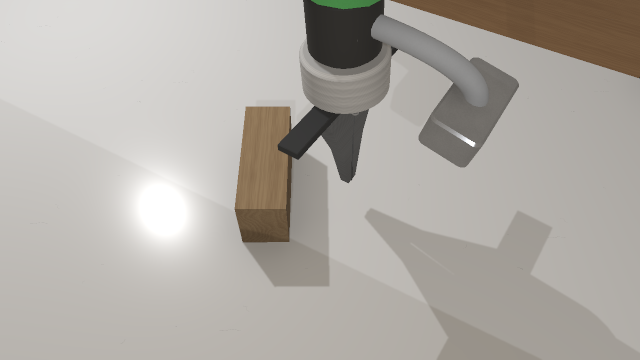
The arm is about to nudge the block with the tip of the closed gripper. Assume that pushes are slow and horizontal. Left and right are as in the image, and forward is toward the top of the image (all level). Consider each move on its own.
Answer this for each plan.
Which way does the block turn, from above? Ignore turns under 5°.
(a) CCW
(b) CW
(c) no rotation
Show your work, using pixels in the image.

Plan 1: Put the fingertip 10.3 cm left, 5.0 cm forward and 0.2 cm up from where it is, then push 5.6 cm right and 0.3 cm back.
Center of mass: (266, 172)
Path: (228, 131) to (291, 133)
Looking along the push, its line passes 4.1 cm left of the center of mass.
Pushing on the left turns it clockwise.
Answer: b

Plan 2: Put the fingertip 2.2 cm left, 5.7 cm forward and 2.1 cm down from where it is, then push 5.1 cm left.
Center of mass: (266, 172)
Path: (320, 141) to (265, 141)
Looking along the push, its line passes 4.9 cm right of the center of mass.
Pushing on the right turns it counterclockwise.
Answer: a

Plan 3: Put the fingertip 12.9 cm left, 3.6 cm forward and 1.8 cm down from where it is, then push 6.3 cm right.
Center of mass: (266, 172)
Path: (201, 157) to (272, 156)
Looking along the push, its line passes 2.9 cm left of the center of mass.
Pushing on the left turns it clockwise.
Answer: b
